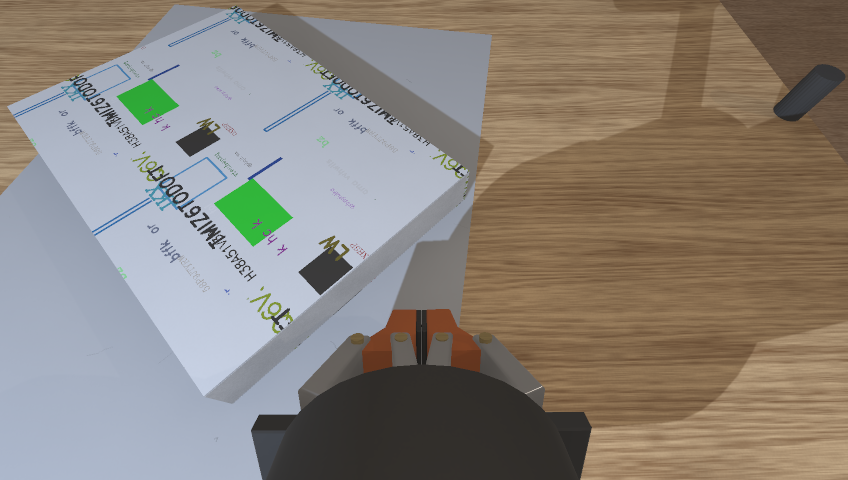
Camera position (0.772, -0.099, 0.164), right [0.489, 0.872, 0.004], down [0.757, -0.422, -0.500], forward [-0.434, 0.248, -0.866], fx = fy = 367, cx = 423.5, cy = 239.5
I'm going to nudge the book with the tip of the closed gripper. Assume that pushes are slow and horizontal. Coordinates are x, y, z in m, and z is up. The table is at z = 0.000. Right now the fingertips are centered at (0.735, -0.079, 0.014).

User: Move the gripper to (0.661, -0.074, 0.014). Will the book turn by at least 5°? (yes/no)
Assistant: yes

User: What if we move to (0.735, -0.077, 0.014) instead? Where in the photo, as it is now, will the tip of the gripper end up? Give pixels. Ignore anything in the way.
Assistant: (425, 329)

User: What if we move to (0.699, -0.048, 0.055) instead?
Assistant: (445, 180)

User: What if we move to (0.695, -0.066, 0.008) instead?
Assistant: (405, 250)
